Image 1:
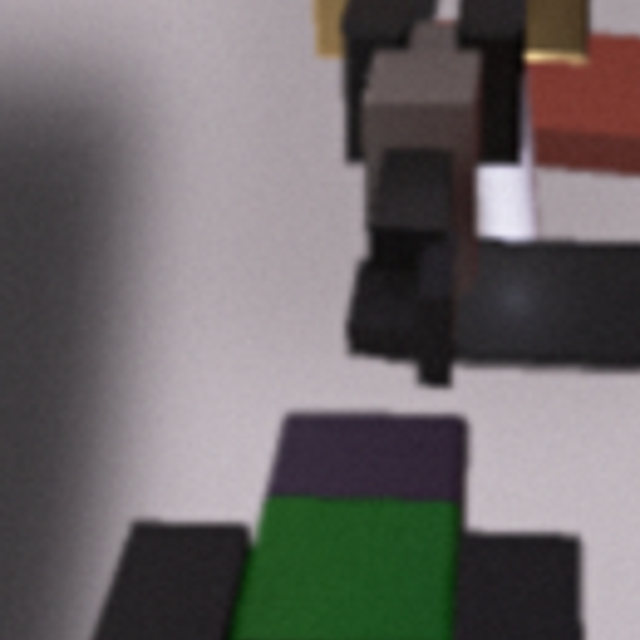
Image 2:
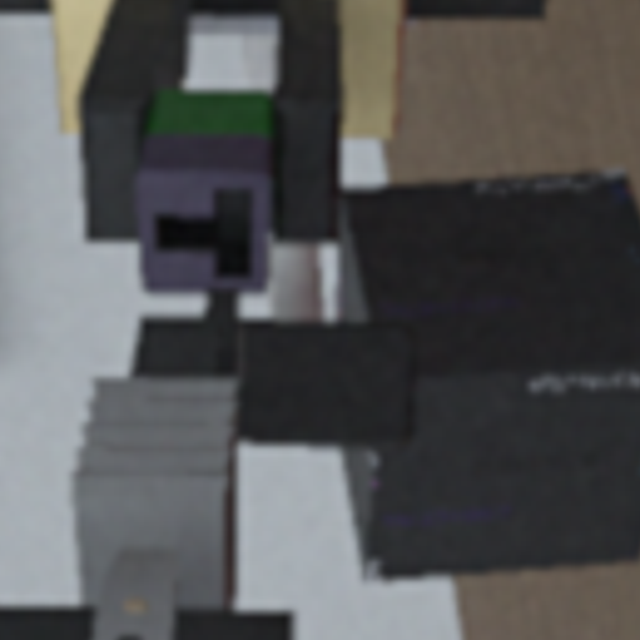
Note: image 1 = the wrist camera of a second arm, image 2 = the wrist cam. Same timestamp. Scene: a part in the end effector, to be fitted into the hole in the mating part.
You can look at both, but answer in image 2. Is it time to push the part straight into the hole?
Yes. It's lined up and straight, so push it straight in.
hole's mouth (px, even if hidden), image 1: (377,489)
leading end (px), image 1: (398,343)
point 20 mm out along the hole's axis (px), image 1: (393,381)
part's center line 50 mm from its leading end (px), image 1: (425,157)
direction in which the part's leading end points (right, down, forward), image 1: [-0.08, 0.60, -0.80]
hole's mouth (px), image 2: (203,234)
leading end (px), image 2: (190,329)
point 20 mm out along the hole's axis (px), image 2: (194,300)
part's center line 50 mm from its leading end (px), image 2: (158,568)
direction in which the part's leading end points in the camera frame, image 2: [0.03, -0.59, 0.81]
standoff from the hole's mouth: 28.1 mm
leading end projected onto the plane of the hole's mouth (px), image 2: (203,234)
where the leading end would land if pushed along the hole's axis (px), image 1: (377,489)
